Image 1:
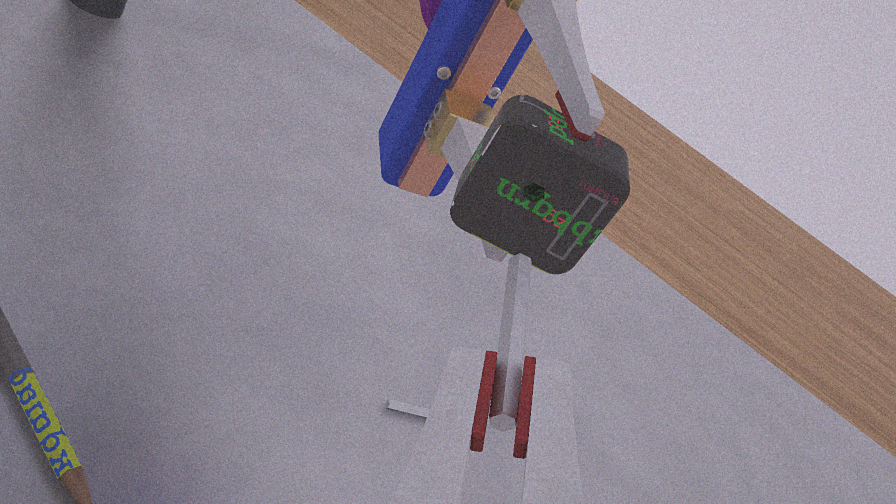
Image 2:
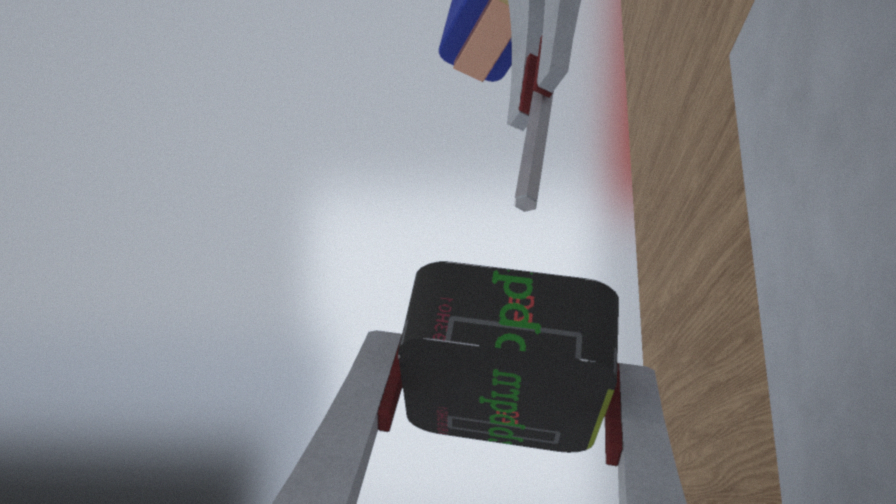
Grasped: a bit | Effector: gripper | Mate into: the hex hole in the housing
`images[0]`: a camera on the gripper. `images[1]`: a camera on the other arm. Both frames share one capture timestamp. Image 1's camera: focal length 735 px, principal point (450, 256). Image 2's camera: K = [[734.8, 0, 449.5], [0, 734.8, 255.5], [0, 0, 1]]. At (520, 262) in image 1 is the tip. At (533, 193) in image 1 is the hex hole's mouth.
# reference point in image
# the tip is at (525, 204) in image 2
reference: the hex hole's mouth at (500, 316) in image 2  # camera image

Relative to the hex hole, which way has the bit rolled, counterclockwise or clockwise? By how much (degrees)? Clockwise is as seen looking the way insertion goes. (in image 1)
Counterclockwise, 1°
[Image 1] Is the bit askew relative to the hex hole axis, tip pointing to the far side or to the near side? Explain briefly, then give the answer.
If it were straight, the bit would be seen about 35° from end-on
It's seen about 37° from end-on
Its back end leans 37 - 35 = 2° to the far side, so its tip points to the near side
So: Near side
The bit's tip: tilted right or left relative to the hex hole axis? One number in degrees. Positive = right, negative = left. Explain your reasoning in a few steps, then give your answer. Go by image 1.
Tip at (520, 262)
30 mm back along its center line: (510, 358)
If it were straight, that would be at (507, 354)
The difference has a component of 3.5 px right
At about 5.36 px/mm, that's 3.5 / 5.36 = 0.7 mm
Its back end leans asin(0.7 / 30) = 1° that way, so its tip points left
So: -1
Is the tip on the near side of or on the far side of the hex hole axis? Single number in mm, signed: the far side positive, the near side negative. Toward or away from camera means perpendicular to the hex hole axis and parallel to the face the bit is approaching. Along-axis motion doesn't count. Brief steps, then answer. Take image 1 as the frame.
Image 1: tip at (520, 262), hex hole at (533, 193)
Image 2: tip at (525, 204), hex hole at (500, 316)
Let g be the gap along the axis, d the offset away from image 1's camera, and s the offset to the right in image 1
s ≈ -0.8 mm
In image 1 it looks 15.4 mm out along the axis: 0.5 g + 0.87 d = 15.4
In image 2 it looks 23.7 mm out along the axis: 0.85 g - 0.2 d - 0.5 s = 23.7
Solving: g = 27.8 mm, d = 1.7 mm
So: 1.7
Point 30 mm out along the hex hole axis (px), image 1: (524, 261)
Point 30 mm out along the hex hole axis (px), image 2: (517, 196)
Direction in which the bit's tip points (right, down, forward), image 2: [-0.18, 0.77, -0.62]
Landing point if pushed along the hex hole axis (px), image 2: (510, 317)
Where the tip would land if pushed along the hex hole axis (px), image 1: (529, 198)
